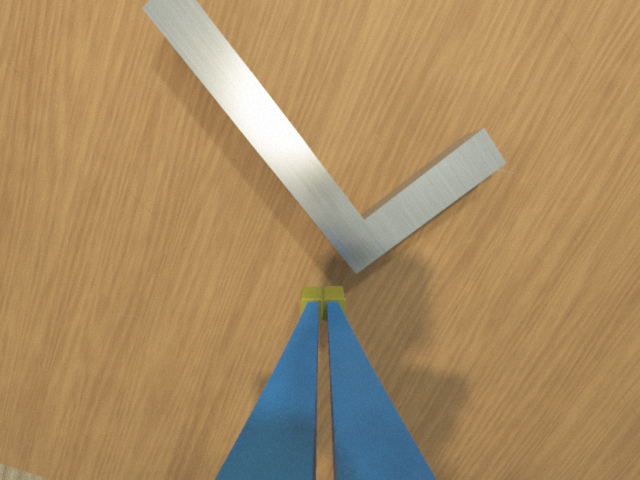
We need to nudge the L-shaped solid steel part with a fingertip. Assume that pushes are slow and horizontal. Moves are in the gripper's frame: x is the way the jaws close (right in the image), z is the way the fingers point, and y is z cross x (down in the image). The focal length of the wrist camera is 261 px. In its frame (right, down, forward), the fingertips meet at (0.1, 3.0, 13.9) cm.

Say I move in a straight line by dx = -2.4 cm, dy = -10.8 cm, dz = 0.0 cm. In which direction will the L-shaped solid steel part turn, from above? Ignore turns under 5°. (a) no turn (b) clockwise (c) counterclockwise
b
